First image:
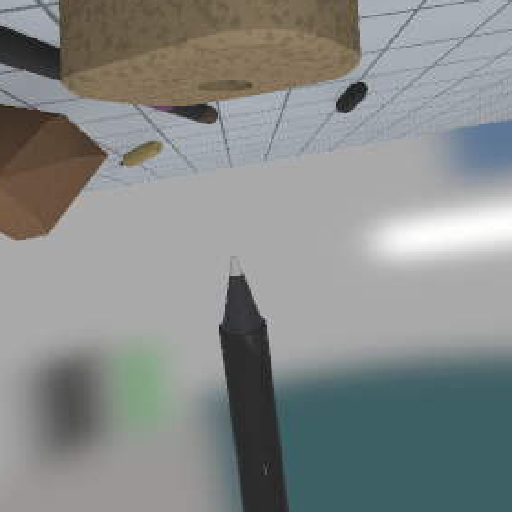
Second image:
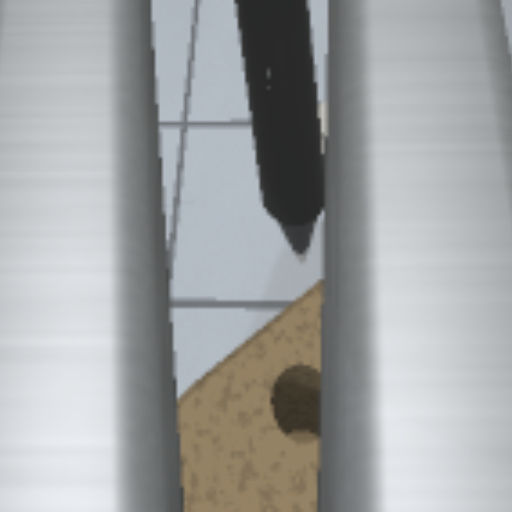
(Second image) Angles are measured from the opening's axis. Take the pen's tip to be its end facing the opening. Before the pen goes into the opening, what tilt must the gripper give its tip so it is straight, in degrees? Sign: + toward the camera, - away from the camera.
-7°
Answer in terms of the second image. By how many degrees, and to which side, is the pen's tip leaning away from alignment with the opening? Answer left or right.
4 degrees, right
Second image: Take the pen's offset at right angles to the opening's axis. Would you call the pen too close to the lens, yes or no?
No
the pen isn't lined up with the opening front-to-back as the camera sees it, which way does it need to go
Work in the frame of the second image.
forward, toward the camera
